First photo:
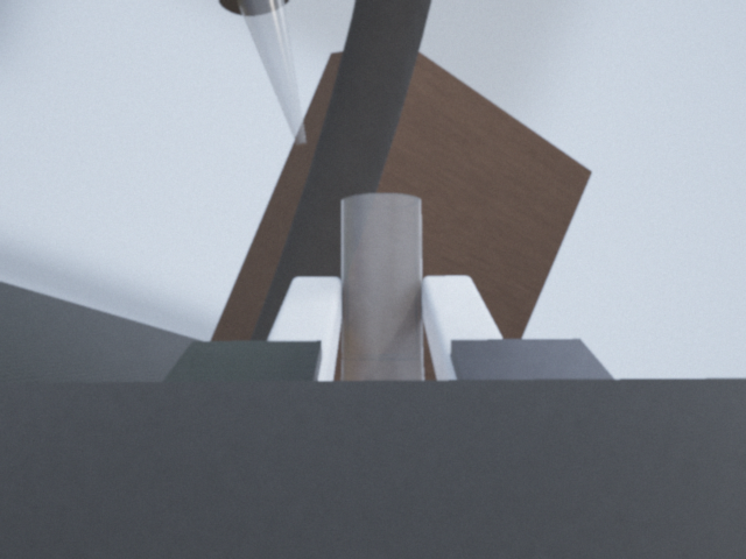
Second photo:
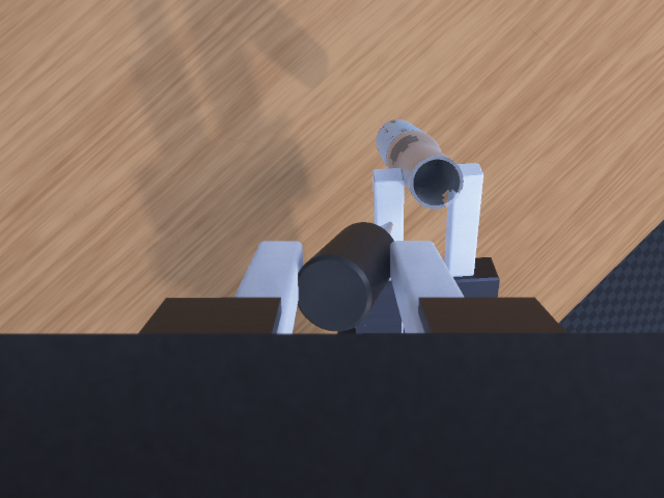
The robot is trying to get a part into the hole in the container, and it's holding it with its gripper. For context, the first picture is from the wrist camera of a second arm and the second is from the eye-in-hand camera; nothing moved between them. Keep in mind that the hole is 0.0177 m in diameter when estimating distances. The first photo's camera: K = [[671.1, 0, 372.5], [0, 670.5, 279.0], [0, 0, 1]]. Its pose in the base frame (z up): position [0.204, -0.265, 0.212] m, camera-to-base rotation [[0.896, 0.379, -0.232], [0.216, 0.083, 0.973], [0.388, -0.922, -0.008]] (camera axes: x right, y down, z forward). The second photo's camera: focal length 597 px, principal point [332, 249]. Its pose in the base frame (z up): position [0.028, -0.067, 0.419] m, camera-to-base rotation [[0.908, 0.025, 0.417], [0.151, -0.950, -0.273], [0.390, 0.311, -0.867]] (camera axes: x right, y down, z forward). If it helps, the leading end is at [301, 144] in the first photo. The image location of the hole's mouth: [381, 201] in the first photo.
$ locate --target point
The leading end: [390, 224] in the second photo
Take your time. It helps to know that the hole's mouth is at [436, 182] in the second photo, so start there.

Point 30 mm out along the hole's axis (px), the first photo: [380, 88]
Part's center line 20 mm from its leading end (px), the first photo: [279, 67]
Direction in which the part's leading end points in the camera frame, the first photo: [0.27, 0.96, -0.10]
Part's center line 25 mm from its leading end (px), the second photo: [375, 241]
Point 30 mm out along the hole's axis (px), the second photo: [450, 198]
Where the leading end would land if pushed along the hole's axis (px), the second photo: [387, 217]
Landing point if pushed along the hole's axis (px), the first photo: [301, 191]
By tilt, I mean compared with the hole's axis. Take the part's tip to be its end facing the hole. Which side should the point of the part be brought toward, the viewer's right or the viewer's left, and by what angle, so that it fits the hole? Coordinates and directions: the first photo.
The viewer's left, 15°
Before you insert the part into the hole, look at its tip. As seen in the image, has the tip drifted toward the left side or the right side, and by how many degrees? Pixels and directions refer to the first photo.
The right side, 15 degrees
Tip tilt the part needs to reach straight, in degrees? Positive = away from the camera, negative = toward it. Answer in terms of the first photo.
+2°
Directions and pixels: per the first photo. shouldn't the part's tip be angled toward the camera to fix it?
no
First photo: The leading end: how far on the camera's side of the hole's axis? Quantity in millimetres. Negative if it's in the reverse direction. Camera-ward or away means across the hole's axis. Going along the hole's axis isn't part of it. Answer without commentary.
+11.5
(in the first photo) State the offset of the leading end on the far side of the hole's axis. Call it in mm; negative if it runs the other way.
-11.5
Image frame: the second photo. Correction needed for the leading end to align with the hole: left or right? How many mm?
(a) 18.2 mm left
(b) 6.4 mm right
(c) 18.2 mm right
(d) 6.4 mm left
c
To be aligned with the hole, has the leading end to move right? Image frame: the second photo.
Yes
